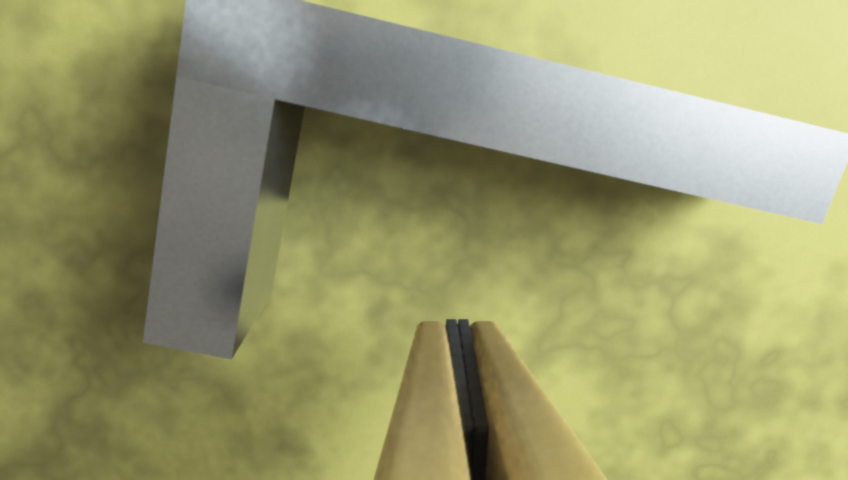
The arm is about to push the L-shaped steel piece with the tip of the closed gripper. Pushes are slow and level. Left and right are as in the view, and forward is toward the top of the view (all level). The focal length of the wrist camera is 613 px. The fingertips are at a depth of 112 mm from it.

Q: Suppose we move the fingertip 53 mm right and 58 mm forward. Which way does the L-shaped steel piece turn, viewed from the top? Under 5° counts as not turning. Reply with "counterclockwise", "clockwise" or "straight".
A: counterclockwise
